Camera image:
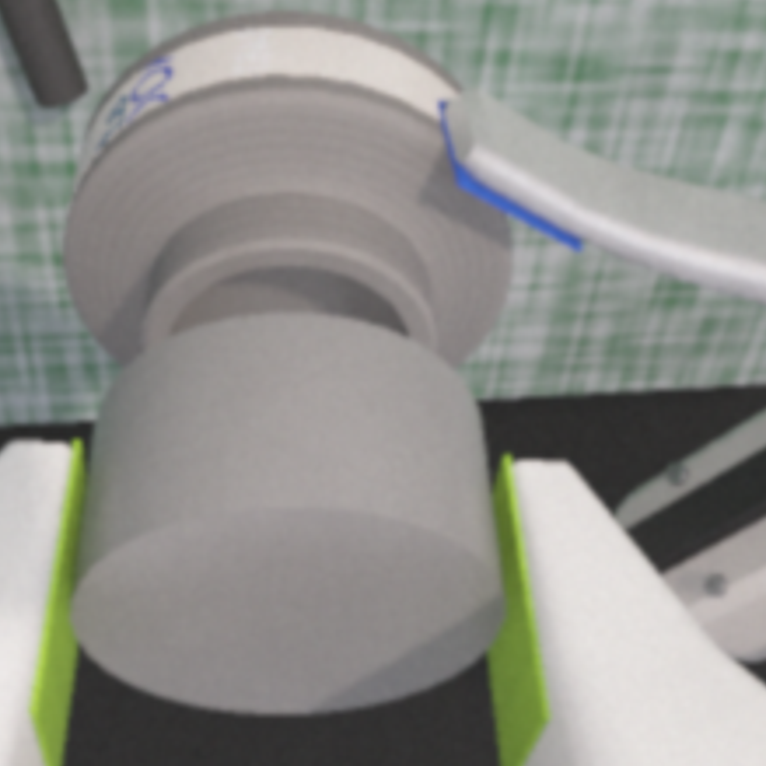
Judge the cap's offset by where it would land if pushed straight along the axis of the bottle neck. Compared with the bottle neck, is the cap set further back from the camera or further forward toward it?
Further forward
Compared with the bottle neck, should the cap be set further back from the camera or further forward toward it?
Further back
